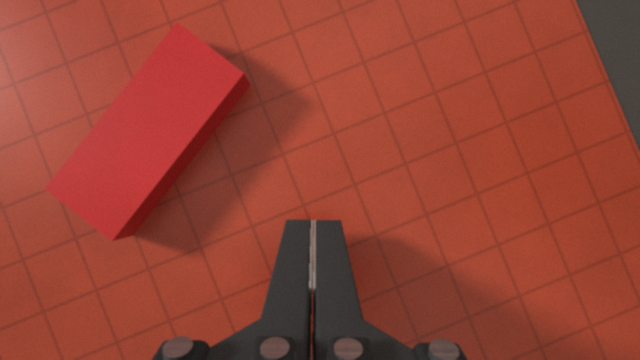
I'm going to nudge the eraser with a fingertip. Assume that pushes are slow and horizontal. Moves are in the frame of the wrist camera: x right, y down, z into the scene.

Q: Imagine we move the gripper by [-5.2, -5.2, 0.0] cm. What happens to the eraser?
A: It slides, and turns counterclockwise by about 35° (seen from above).

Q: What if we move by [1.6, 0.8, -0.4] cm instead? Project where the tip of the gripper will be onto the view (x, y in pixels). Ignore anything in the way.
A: [371, 284]

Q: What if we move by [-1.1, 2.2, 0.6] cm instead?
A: [277, 325]
